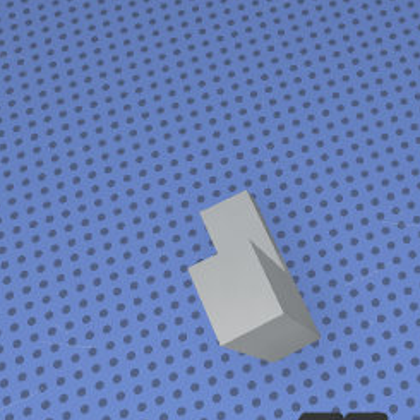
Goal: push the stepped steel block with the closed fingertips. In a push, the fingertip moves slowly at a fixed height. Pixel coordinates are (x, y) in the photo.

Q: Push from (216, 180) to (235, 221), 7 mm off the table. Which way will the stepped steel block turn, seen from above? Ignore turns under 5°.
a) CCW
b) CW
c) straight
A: c
